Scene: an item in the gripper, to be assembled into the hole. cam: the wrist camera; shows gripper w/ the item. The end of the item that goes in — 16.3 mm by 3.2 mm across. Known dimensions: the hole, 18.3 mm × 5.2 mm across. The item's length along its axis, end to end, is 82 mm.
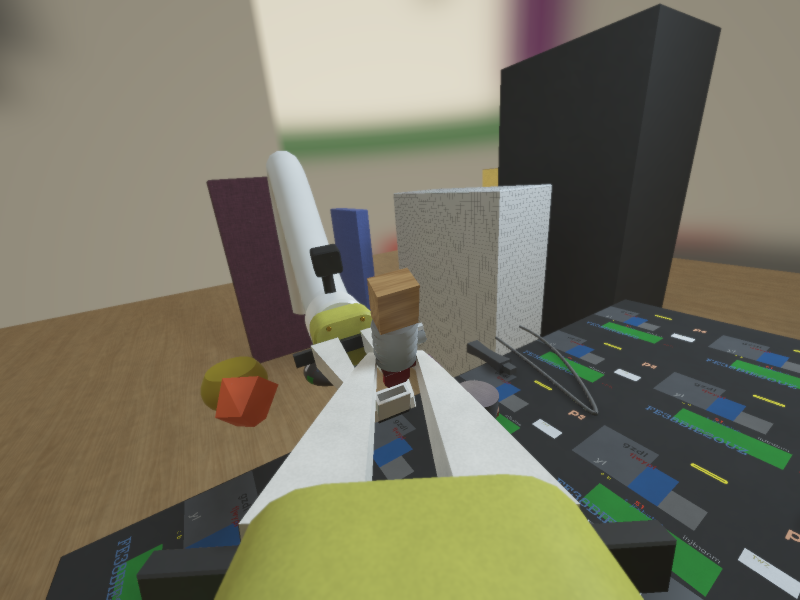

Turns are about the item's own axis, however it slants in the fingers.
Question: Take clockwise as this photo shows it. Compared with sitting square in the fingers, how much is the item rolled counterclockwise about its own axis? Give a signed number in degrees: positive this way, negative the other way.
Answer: 20
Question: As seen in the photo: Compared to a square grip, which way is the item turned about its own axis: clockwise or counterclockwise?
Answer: counterclockwise
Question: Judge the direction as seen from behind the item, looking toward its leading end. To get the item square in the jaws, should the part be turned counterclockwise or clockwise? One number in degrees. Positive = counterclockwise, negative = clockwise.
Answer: -20
